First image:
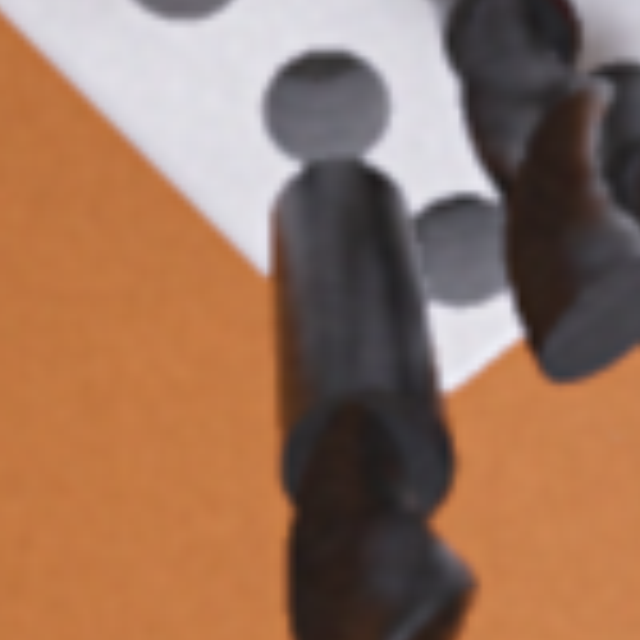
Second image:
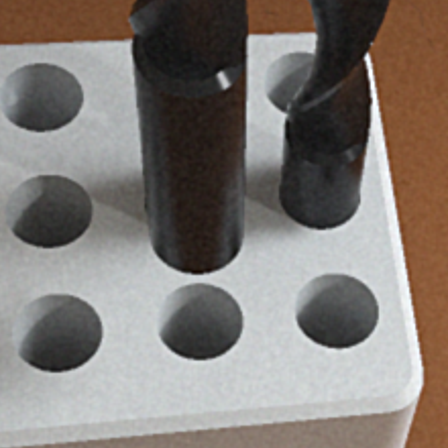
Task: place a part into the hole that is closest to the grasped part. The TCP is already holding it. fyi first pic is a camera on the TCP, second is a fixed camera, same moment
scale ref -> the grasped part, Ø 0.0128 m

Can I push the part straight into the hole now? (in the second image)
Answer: Yes. It's lined up and straight, so guide it straight in.
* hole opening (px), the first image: (326, 108)
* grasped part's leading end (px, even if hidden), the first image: (339, 217)
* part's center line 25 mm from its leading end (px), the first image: (354, 351)
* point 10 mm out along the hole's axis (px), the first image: (331, 148)
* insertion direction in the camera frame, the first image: [-0.04, -0.33, 0.94]
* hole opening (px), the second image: (199, 321)
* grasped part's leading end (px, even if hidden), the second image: (196, 238)
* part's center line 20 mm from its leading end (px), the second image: (194, 158)
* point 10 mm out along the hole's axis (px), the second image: (198, 290)
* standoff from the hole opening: 26 mm
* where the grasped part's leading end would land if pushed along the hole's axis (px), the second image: (199, 321)
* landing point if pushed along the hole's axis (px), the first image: (326, 108)
